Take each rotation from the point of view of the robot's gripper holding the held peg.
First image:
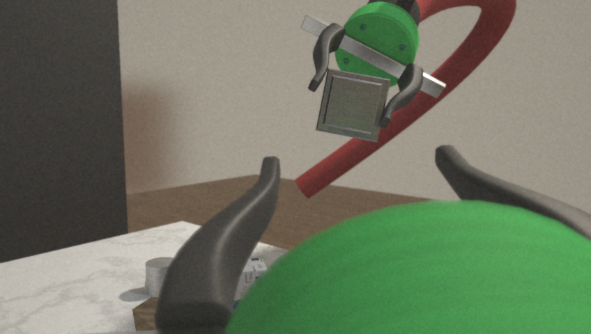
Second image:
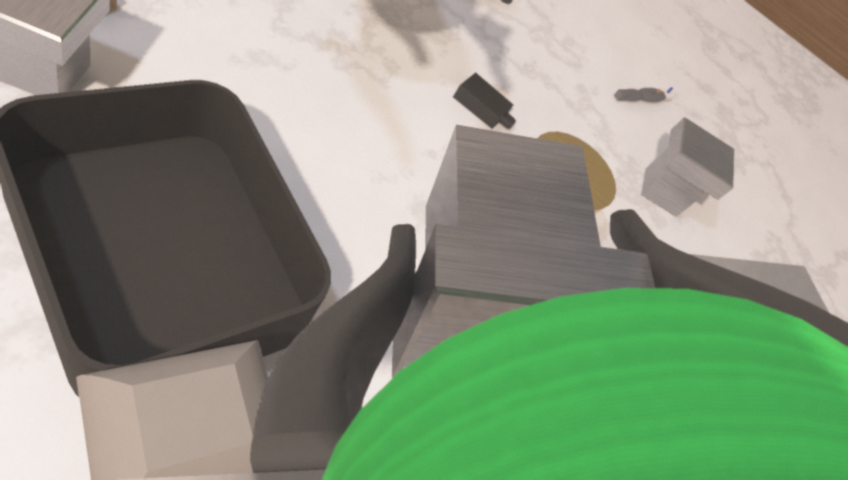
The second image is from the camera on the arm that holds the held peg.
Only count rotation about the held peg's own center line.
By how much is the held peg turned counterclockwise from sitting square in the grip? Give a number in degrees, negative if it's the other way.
-17

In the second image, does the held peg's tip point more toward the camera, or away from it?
Away
